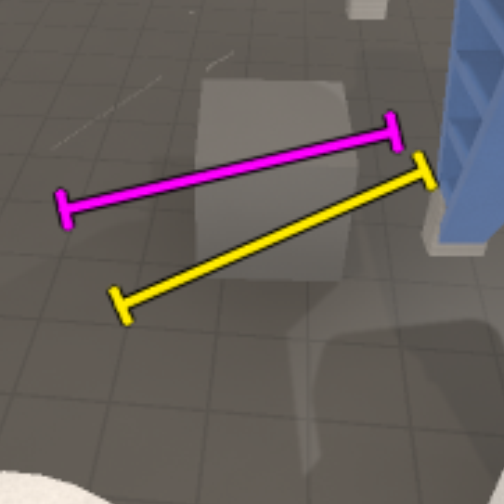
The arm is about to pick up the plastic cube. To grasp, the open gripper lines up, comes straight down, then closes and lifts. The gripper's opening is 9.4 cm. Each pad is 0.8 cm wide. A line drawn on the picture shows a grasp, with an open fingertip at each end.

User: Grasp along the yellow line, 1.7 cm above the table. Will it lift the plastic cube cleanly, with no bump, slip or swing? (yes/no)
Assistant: no
